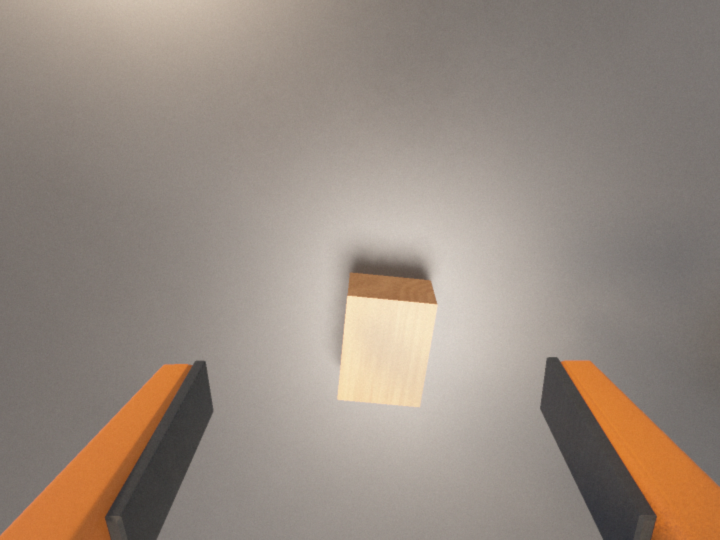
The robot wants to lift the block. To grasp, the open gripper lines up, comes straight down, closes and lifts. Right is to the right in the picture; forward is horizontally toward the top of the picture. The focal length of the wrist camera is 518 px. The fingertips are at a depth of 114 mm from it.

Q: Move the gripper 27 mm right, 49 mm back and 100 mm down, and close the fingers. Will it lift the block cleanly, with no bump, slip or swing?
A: No

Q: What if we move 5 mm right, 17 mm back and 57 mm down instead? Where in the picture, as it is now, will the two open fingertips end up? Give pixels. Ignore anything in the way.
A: (278, 327) and (497, 325)
